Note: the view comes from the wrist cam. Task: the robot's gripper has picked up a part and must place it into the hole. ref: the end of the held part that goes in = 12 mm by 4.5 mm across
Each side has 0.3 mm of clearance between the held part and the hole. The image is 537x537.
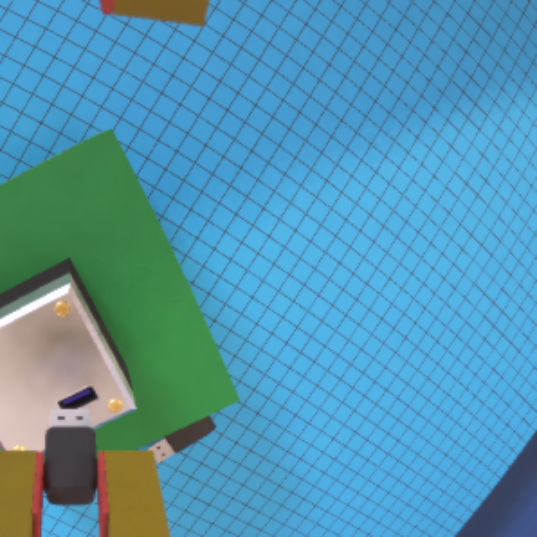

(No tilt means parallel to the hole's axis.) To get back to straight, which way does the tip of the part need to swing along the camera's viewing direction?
Away from the camera
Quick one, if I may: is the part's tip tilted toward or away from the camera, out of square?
Toward
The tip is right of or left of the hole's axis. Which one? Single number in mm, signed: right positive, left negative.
-3
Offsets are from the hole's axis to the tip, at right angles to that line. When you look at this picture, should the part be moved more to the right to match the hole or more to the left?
right
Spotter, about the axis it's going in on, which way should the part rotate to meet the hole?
Counterclockwise
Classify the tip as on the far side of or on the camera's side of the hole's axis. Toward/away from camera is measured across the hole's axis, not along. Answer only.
camera's side
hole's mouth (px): [77, 400]
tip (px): [70, 414]
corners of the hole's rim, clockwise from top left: [56, 402], [91, 385], [98, 398], [64, 414]
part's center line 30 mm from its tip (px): [70, 472]
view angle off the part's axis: 30°
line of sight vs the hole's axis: 24°
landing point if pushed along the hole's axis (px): [69, 395]
